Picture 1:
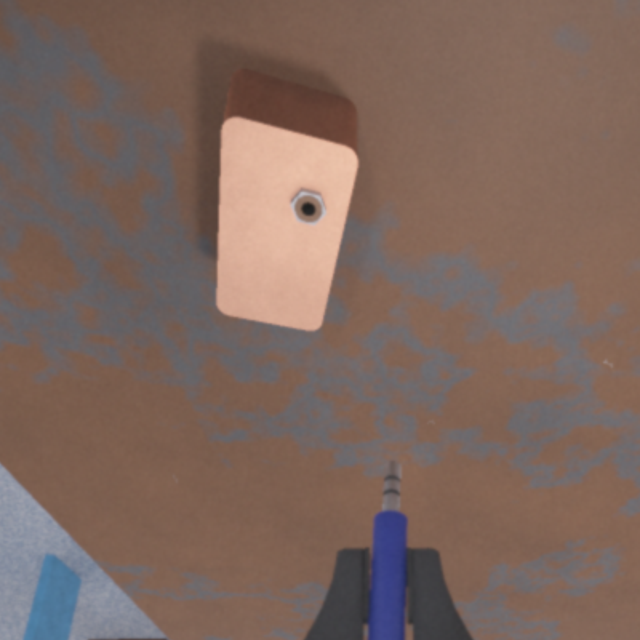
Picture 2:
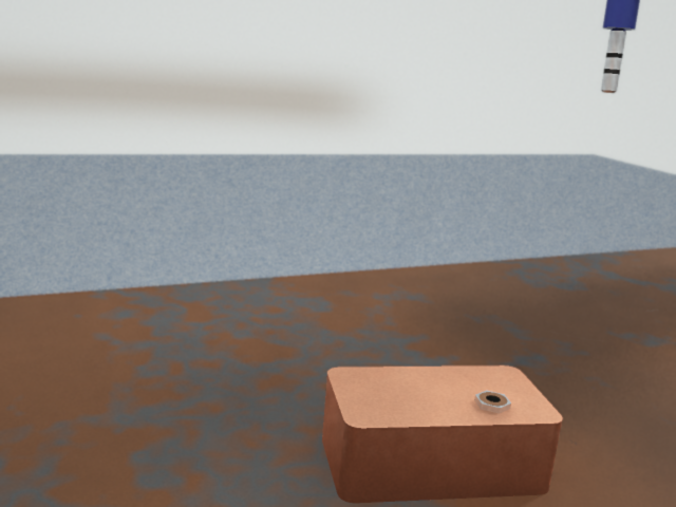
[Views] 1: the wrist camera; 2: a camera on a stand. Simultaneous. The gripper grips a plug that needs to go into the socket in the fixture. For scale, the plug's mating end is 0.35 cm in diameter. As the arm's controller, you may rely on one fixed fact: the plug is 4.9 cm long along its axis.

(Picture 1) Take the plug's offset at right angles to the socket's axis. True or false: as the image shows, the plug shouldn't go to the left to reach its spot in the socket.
False
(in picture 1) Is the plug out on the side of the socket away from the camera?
No
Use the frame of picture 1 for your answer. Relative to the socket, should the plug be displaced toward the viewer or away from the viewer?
Away from the viewer
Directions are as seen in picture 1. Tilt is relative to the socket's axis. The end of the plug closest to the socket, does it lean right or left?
It leans right.
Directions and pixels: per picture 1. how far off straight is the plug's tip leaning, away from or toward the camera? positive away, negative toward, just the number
+2°
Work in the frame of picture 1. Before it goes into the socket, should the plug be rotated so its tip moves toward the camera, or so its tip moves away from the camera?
It should be rotated so its tip moves toward the camera.
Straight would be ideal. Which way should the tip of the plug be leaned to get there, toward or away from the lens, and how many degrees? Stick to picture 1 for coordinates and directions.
Toward the lens, 2°
